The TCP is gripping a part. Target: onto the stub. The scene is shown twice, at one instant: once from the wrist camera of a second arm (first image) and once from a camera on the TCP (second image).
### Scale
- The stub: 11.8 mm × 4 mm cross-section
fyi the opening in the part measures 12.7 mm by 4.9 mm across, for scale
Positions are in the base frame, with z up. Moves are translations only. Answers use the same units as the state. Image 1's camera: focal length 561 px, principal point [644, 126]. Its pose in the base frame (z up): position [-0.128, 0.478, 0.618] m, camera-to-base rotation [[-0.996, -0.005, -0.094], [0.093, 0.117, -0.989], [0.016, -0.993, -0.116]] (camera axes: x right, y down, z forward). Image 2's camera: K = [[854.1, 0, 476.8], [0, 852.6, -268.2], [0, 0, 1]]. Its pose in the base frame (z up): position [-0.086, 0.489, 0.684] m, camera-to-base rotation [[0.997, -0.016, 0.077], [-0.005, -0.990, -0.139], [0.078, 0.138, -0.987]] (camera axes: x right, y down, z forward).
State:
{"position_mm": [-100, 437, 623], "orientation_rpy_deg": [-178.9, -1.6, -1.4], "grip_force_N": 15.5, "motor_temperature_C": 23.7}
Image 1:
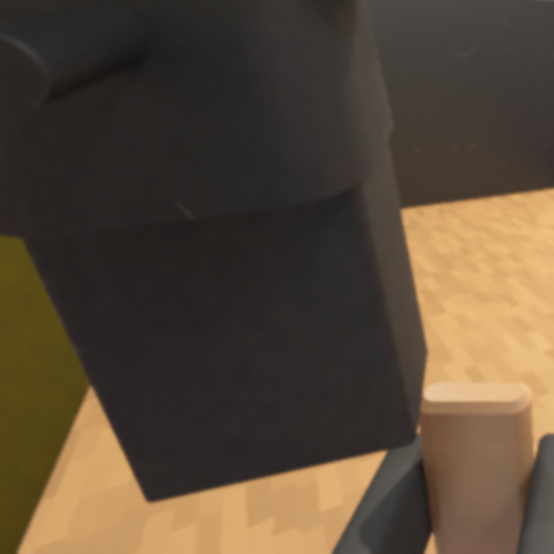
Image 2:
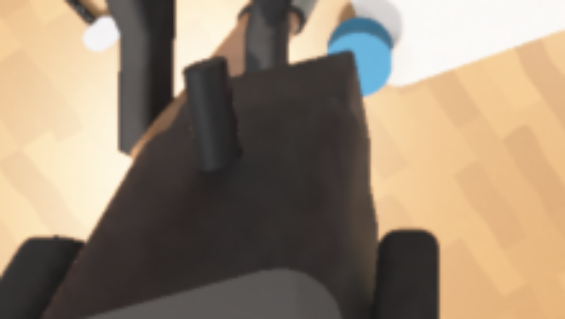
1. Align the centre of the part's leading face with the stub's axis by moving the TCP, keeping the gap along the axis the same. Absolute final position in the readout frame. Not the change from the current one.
[-113, 431, 624]
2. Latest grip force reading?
15.5 N
